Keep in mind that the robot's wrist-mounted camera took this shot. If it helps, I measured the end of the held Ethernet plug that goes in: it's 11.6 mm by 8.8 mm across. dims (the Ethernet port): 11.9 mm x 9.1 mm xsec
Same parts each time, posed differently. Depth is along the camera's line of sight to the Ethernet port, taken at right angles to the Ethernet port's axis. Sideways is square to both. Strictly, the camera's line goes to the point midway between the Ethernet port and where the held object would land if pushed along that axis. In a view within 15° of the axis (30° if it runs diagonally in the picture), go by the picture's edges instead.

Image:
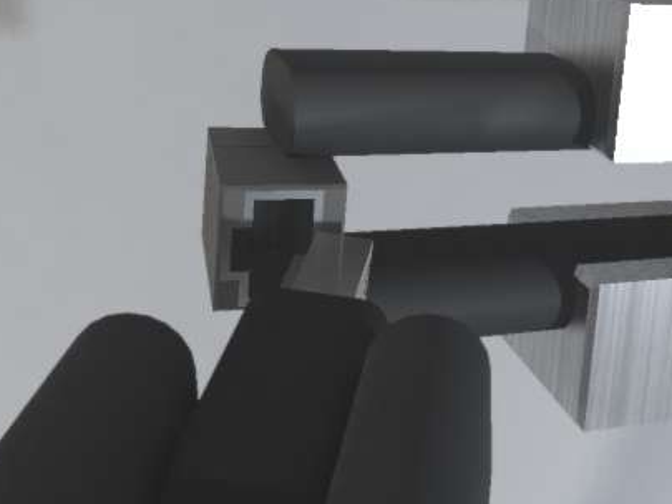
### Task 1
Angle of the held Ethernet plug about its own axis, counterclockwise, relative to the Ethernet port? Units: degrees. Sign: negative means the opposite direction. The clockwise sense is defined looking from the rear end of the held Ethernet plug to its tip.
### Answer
-2
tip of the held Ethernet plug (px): [339, 278]
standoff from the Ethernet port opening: 2.1 mm

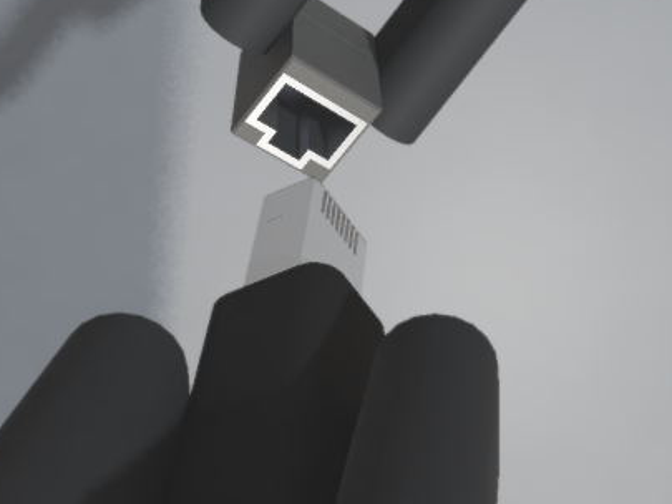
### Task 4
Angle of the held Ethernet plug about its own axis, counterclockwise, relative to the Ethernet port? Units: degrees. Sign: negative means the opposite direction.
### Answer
-24
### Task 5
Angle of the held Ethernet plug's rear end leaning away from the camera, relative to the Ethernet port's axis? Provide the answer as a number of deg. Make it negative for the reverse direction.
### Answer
+8
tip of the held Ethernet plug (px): [316, 218]
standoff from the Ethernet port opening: 29.2 mm

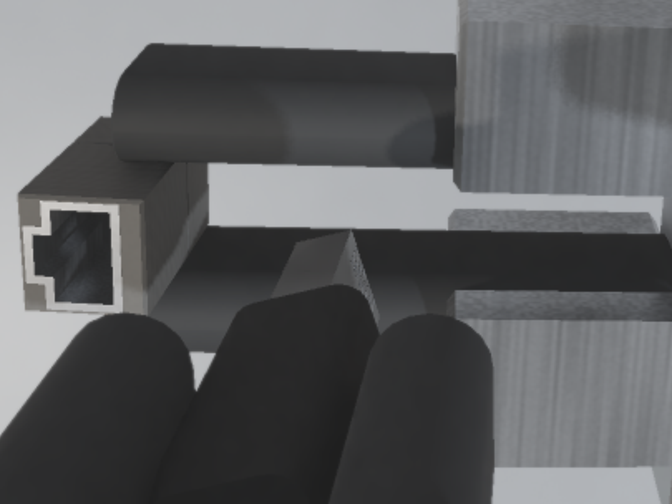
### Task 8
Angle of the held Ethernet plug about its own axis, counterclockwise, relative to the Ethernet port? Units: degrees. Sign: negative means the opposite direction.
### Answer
+18
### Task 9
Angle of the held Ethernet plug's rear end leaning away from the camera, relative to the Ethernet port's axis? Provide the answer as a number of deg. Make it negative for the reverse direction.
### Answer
0
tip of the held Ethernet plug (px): [339, 278]
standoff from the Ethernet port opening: 0.4 mm

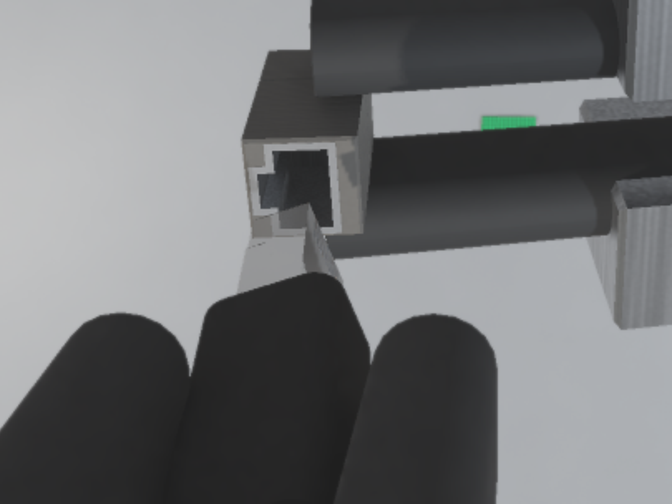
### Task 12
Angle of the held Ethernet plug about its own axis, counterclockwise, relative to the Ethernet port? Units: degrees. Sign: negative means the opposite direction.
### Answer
+16
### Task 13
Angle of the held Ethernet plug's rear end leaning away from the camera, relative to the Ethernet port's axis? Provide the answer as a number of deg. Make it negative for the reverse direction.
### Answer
-2
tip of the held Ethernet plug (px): [299, 250]
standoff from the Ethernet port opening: 15.6 mm

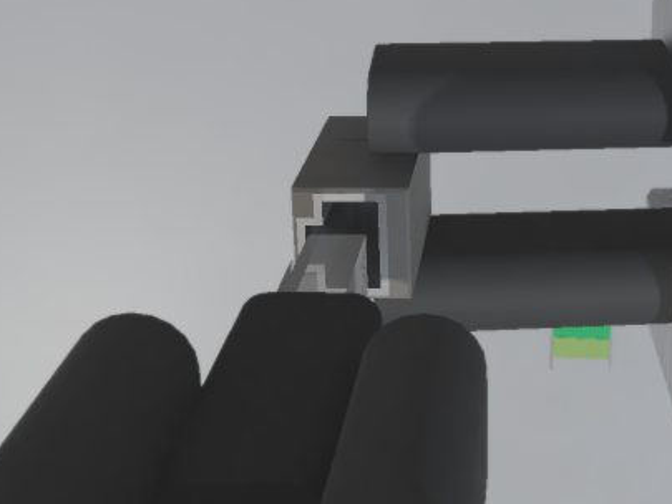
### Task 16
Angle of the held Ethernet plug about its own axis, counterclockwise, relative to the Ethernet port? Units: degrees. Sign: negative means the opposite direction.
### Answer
0
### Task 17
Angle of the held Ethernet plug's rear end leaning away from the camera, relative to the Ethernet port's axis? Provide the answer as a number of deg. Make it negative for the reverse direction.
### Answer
0
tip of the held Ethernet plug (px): [339, 278]
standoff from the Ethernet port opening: 8.5 mm

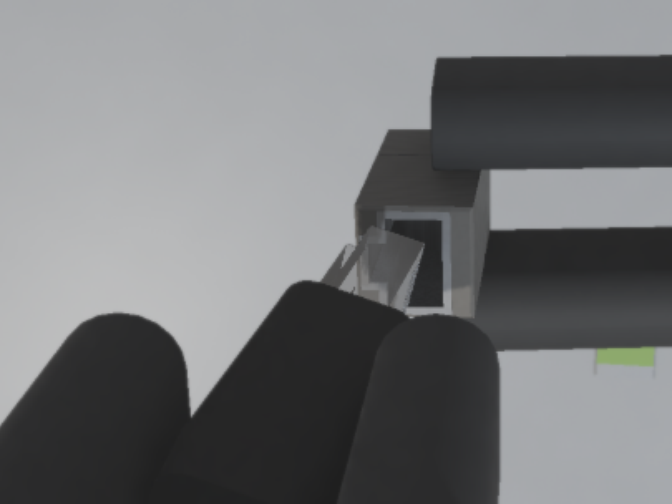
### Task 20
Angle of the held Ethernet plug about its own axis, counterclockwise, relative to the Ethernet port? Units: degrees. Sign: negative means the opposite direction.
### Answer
-15
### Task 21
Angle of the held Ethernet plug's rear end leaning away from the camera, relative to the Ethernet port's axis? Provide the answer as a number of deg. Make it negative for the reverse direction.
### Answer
+4
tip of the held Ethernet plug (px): [387, 275]
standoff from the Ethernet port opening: 6.5 mm

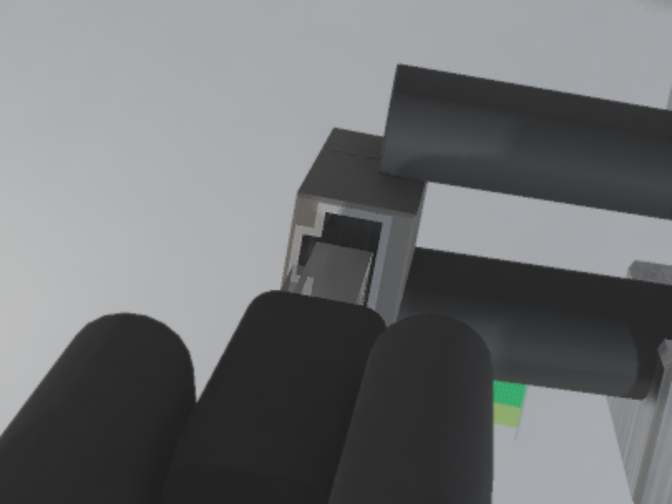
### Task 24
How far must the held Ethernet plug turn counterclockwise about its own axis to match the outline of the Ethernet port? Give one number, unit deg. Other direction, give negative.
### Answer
0
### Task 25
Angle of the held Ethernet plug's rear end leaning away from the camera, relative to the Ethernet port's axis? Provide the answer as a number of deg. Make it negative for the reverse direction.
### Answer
0
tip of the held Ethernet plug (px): [336, 291]
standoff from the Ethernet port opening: 3.9 mm

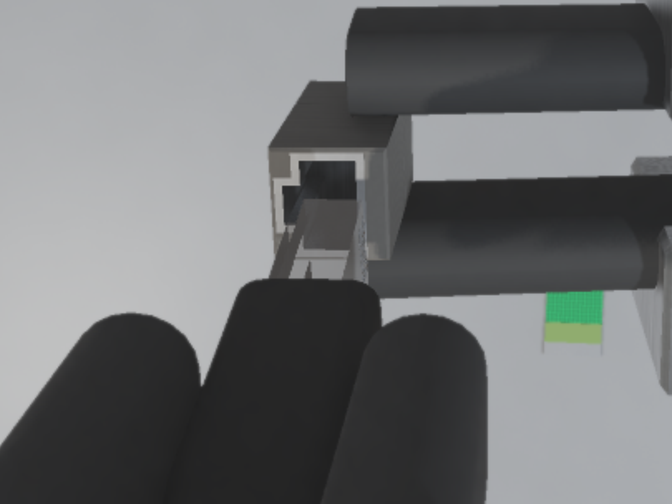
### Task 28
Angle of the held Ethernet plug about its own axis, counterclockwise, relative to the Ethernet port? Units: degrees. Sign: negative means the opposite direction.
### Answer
0
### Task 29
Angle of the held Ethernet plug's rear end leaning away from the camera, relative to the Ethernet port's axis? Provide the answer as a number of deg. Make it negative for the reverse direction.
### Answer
+10
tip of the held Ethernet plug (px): [337, 239]
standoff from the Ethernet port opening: 8.9 mm
